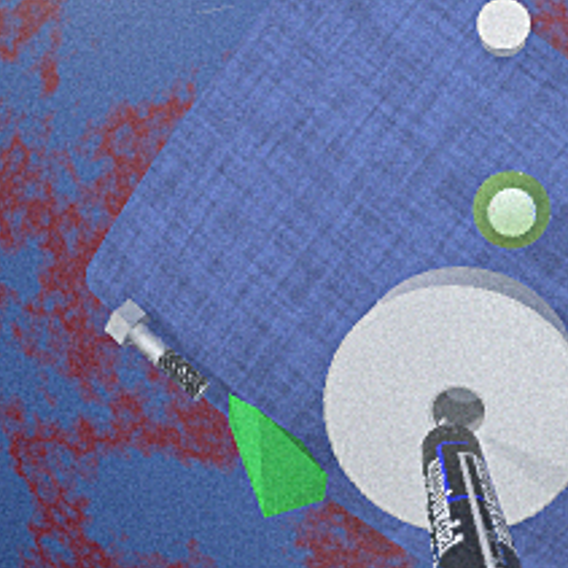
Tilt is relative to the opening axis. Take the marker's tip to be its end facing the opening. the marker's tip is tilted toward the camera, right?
no
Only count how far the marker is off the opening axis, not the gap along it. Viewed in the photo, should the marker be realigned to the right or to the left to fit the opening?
Right
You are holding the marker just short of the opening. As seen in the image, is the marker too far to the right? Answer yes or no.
No
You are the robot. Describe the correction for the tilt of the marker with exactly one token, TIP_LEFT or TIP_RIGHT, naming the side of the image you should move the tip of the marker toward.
TIP_RIGHT
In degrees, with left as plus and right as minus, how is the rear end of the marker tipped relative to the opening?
-8.3°
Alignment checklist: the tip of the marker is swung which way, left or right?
left
